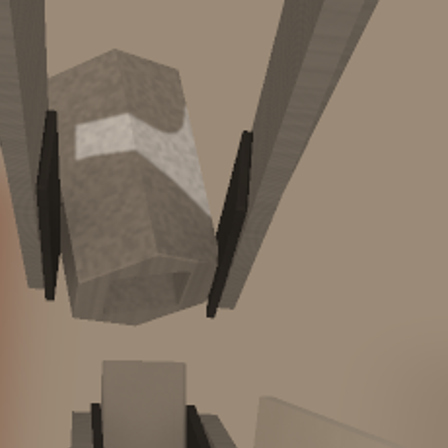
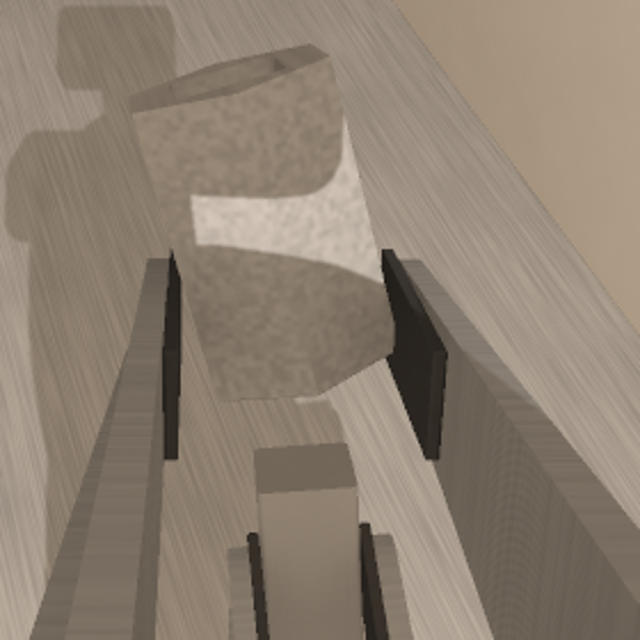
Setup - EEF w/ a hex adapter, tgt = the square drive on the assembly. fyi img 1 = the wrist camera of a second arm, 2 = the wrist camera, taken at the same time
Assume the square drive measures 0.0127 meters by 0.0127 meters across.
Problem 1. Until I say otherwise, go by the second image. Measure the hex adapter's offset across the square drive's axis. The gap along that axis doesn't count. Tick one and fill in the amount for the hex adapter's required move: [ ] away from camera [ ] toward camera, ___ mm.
Toward camera, 2 mm

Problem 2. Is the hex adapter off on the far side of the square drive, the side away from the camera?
Yes

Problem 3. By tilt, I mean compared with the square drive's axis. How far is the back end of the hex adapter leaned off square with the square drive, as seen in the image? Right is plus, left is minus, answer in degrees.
-11°

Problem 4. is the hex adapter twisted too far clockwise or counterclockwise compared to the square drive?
counterclockwise

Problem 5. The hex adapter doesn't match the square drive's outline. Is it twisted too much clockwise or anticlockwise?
anticlockwise
